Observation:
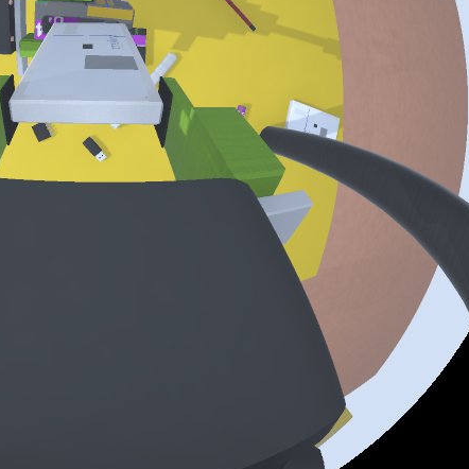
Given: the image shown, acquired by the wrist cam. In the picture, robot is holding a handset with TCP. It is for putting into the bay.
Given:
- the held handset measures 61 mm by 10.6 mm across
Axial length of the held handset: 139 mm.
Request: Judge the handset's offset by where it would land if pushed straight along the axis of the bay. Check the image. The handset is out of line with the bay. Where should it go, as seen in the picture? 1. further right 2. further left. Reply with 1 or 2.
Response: 2
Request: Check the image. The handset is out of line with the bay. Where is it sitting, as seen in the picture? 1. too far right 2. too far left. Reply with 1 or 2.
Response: 1
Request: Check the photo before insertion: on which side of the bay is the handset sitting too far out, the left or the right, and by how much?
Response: The right, 7.0 mm
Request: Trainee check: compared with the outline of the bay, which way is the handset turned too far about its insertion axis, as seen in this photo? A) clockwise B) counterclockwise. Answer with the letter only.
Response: B
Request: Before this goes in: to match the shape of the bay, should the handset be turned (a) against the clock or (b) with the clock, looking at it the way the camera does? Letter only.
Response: b
